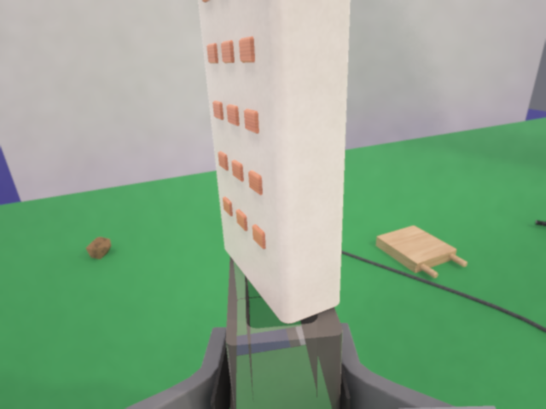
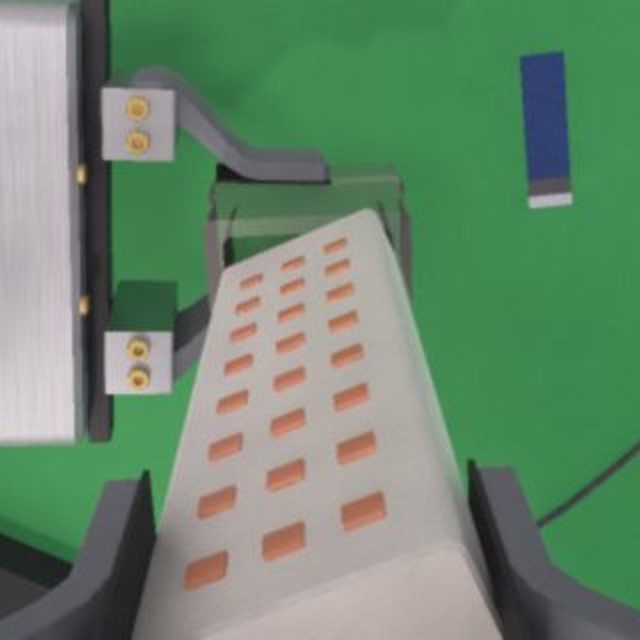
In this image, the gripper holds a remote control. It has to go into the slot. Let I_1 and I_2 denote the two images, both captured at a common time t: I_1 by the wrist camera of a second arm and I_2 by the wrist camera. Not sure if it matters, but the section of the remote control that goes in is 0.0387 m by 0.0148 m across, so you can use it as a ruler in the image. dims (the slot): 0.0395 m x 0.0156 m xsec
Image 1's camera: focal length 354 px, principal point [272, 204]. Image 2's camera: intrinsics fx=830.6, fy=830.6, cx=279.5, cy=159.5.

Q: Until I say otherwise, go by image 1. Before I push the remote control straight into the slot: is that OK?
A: No. Twist the remote control 22 deg clockwise, as seen from its back end. Then push it straight in.
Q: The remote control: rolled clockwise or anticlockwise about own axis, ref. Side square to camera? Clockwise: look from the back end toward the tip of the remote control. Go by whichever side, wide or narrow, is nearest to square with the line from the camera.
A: anticlockwise
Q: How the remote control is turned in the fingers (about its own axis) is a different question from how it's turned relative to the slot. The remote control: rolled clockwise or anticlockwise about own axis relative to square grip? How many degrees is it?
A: 22 deg anticlockwise
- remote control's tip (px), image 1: [274, 272]
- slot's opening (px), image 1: [274, 273]
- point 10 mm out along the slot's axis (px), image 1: [273, 239]
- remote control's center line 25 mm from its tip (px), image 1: [270, 181]
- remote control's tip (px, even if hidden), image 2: [308, 265]
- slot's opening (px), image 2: [308, 265]
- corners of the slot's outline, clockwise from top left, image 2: [221, 237], [393, 229], [394, 292], [226, 299]
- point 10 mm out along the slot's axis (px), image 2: [308, 282]
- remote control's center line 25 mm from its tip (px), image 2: [308, 311]
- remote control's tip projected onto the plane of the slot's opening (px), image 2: [308, 264]
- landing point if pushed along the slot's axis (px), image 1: [274, 273]
